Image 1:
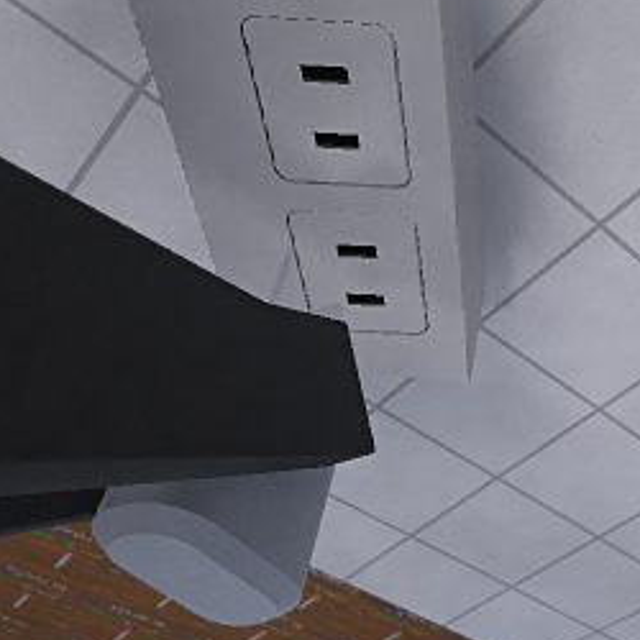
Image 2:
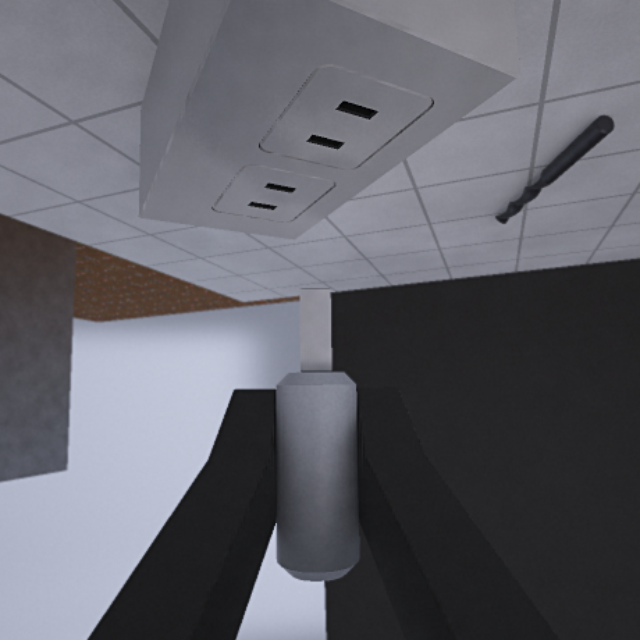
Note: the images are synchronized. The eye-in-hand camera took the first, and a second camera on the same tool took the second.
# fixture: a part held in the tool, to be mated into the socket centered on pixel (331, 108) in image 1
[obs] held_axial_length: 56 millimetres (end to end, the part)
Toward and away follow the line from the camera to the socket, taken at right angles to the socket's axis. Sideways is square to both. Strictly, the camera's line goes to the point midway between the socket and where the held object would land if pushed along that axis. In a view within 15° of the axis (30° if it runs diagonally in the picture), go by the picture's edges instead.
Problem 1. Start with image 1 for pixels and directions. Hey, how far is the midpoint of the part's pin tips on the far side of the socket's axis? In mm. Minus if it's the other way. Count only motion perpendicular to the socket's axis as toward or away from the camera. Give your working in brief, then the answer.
Image 1: tip at [302, 282], socket at [331, 108]
Image 2: tip at [314, 293], socket at [340, 127]
Let g be the gap along the axis, d the offset away from image 1's camera, and s the offset to the right in image 1
s ≈ 6.1 mm
In image 1 it looks 27.0 mm out along the axis: 0.54 g + 0.84 d - 0.03 s = 27.0
In image 2 it looks 33.2 mm out along the axis: 0.86 g + 0.27 d + 0.44 s = 33.2
Solving: g = 31.7 mm, d = 12.0 mm
Answer: 12.0

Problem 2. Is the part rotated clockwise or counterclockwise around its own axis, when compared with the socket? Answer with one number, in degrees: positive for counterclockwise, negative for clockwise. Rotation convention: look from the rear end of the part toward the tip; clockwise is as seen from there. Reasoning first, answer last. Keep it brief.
Across its tip, its midline runs from [273, 250] to [329, 311]
Matched to the socket, that would run from [293, 247] to [310, 314]
So it's rolled about 27° counterclockwise
Answer: 27

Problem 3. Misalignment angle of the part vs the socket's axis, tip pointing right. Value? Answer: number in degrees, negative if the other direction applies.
-1

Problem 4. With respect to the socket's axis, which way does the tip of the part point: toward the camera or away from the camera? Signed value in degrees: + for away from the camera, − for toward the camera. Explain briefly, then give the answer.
Tip at [302, 282]
50 mm back along its center line: [210, 543]
If it were straight, that would be at [206, 534]
The difference has a component of 8.1 px away from the camera
At about 4.34 px/mm, that's 8.1 / 4.34 = 1.9 mm
Its rear end leans asin(1.9 / 50) = 2° that way, so its tip points toward the camera
Answer: -2
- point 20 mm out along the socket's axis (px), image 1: [304, 170]
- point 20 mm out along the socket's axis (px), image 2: [344, 221]
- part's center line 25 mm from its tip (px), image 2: [316, 409]
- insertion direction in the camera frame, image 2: [-0.03, -0.99, 0.14]
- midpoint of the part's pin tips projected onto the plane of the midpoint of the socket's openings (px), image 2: [310, 157]
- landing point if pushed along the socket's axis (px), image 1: [343, 175]

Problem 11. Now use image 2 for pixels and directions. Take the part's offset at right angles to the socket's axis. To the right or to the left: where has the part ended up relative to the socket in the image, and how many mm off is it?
To the left, 6.6 mm

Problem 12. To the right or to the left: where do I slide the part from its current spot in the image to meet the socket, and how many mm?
To the right, 6.6 mm
